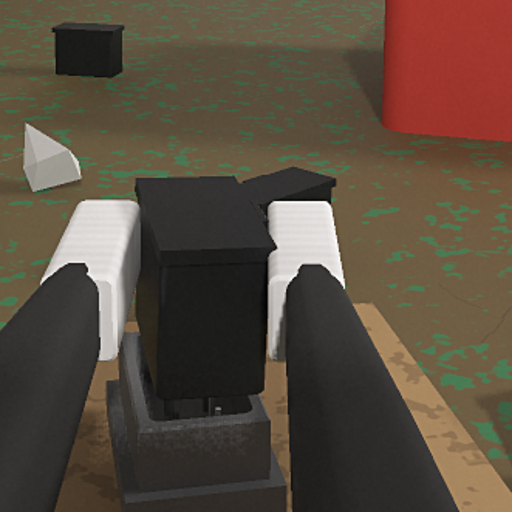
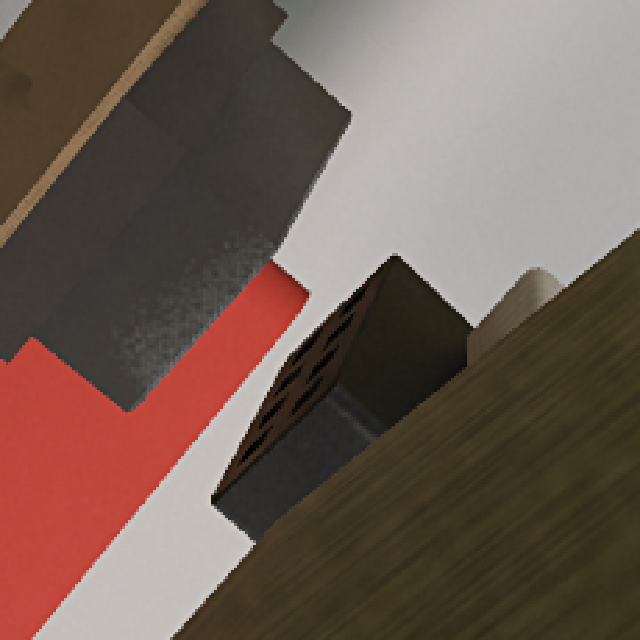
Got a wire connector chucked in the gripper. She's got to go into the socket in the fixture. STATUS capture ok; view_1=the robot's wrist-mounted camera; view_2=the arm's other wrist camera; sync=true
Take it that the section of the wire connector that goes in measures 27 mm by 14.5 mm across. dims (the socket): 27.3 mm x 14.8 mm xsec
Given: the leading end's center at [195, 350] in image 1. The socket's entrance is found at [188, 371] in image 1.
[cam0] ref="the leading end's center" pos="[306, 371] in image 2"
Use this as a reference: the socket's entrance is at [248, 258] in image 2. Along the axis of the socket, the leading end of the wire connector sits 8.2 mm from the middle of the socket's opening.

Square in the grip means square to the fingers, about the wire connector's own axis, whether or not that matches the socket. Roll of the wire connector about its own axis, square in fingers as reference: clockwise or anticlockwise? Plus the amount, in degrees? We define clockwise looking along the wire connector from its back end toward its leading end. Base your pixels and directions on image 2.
Anticlockwise, 12 deg
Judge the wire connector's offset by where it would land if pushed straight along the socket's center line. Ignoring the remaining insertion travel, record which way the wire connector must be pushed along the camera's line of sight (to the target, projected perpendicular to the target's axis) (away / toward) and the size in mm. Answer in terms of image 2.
Away, 9.0 mm
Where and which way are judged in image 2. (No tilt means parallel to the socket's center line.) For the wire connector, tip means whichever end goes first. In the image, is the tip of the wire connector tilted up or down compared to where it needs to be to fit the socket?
up
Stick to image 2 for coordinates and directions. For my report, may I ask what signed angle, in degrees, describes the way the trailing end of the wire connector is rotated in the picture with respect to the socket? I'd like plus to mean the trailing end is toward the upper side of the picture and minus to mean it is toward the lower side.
-2°
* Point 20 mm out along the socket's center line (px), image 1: [187, 246]
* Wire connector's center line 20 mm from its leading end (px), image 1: [200, 216]
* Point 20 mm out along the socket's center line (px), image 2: [434, 417]
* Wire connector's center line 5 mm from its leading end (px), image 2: [353, 414]
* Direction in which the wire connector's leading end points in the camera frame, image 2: [-0.72, -0.64, -0.28]
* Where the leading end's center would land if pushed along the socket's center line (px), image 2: [223, 301]
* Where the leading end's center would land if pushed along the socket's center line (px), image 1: [195, 404]
